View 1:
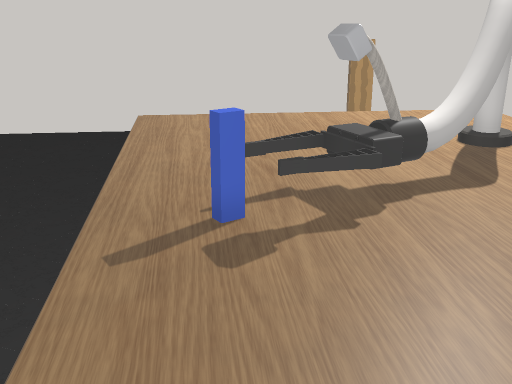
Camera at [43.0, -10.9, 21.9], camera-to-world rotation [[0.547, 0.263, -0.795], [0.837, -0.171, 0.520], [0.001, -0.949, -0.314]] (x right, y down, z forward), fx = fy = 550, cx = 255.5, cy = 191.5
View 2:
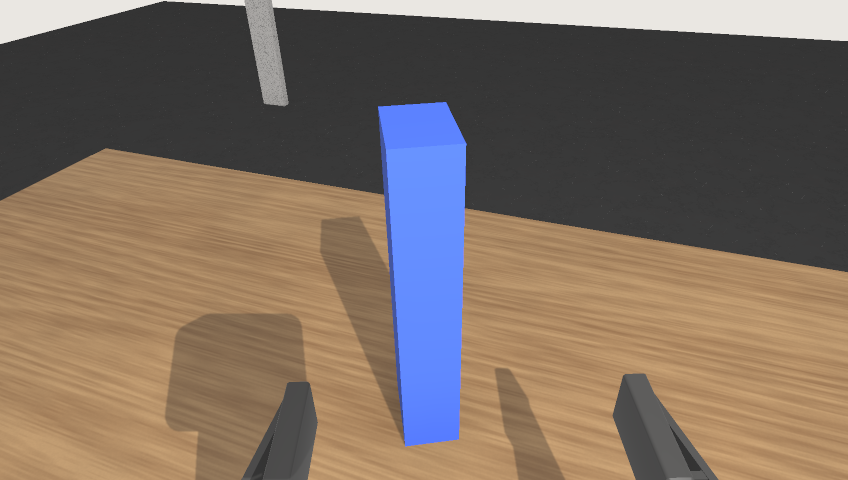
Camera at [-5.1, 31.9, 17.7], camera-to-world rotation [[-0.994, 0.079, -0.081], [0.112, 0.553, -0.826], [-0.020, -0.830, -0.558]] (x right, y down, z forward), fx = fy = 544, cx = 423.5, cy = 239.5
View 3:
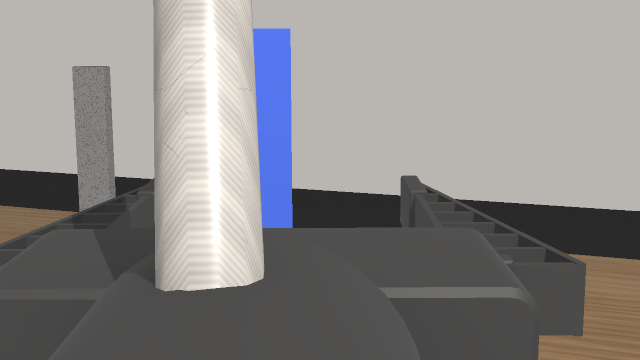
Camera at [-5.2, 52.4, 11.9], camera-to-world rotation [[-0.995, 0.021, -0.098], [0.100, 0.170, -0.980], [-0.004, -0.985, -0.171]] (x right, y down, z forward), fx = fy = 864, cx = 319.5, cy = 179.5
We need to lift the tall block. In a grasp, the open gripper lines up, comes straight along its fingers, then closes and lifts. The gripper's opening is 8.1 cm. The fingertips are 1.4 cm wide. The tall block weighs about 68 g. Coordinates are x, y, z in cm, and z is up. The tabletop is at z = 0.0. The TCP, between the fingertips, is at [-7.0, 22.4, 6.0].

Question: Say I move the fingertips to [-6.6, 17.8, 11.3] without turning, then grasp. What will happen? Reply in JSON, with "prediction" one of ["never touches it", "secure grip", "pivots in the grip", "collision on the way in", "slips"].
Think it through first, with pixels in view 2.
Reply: Open fingertips: [282, 150] and [569, 143]
Their height above the table: 11.3 cm
Way in: clear.
The fingers overlap it by 1.7 cm from their tips.
Width at the pads: 2.1 cm
Once gripped, the pads press on it head-on.
Weight: about 68 g
Center of mass: [423, 292]
The pads can hold that.
Answer: {"prediction": "secure grip"}
